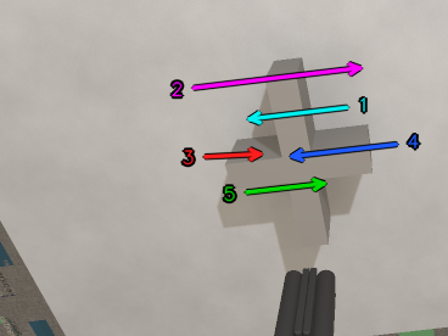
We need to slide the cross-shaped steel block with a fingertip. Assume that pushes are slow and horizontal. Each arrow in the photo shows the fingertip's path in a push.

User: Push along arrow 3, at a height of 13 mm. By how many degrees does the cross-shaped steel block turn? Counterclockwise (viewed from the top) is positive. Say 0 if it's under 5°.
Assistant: 0
